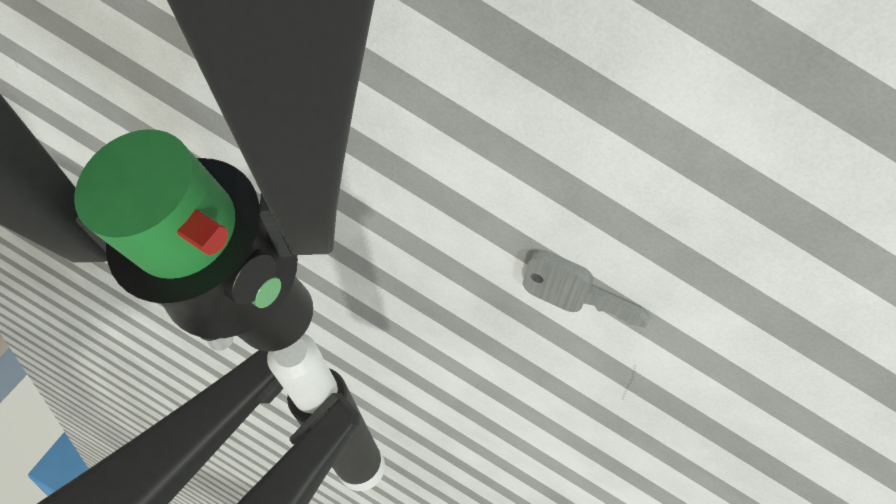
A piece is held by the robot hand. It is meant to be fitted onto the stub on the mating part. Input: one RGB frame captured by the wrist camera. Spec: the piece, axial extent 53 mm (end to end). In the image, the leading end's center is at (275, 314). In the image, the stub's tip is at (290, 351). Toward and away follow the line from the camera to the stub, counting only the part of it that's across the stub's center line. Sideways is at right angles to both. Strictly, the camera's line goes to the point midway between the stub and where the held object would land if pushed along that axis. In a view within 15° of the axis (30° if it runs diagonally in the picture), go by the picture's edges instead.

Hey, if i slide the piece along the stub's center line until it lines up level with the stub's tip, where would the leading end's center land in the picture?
(291, 340)
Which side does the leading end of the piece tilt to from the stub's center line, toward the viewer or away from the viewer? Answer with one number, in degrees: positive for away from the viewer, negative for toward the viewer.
1.2
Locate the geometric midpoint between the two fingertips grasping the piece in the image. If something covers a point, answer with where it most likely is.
(205, 248)
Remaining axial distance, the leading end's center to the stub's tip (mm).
12.8 mm
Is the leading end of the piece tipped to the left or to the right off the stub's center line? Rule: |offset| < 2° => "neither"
Right
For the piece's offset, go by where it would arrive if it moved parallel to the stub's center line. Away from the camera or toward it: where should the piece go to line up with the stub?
Toward it
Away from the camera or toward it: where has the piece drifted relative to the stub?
Away from it
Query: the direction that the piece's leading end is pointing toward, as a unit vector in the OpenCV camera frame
[0.15, 0.42, 0.90]
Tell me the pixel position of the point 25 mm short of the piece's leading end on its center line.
(221, 264)
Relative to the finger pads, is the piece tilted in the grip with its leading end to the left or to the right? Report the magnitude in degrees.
9.8° right
